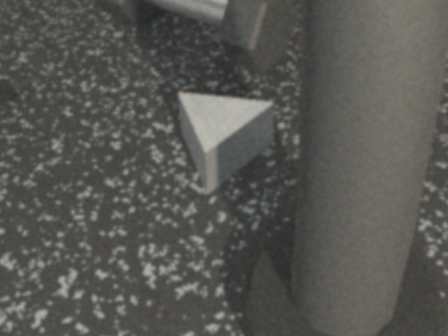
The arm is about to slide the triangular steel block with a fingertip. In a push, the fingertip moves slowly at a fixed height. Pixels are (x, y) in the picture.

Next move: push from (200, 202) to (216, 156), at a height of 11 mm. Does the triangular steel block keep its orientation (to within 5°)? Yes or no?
Yes
